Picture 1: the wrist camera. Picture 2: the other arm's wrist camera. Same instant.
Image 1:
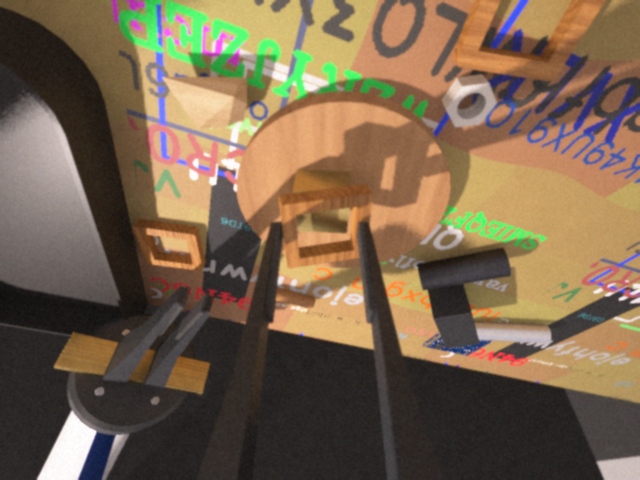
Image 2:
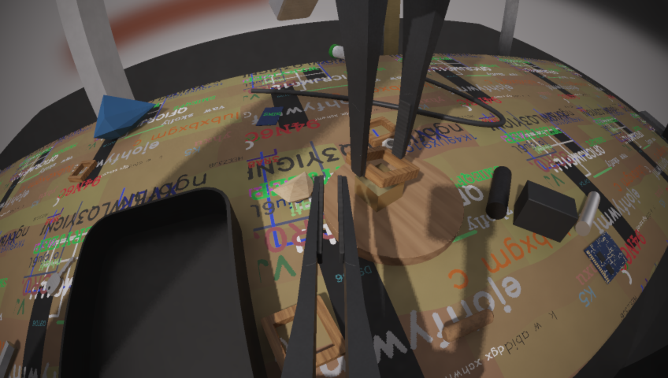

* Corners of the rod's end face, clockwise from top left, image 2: (354, 176), (381, 162), (404, 180), (378, 196)
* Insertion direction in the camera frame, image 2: [0.04, 0.71, 0.70]
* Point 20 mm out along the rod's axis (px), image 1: (318, 246)
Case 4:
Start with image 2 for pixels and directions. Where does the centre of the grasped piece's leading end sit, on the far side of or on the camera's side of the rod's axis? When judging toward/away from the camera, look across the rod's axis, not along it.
Far side
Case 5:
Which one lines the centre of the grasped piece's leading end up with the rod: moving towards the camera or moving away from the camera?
Towards
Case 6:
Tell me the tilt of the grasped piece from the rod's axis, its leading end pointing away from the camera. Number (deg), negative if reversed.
-13
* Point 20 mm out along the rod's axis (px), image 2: (382, 155)
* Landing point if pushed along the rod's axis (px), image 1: (324, 212)
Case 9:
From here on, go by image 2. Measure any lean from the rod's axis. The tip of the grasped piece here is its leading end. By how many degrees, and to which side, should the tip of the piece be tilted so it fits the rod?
8° to the right
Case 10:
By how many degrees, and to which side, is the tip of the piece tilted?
8° to the left
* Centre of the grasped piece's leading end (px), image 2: (381, 169)
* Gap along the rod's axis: 7 mm
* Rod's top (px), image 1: (321, 213)
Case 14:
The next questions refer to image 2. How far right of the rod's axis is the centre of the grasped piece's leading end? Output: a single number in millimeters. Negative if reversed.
0
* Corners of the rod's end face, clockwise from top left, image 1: (292, 191), (350, 193), (347, 233), (296, 231)
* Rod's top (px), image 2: (379, 178)
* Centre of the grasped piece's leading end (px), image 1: (324, 223)
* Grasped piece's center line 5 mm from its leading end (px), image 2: (383, 162)
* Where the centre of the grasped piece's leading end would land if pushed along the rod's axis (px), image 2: (380, 177)
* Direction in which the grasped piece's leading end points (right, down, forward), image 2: [-0.14, 0.83, 0.54]
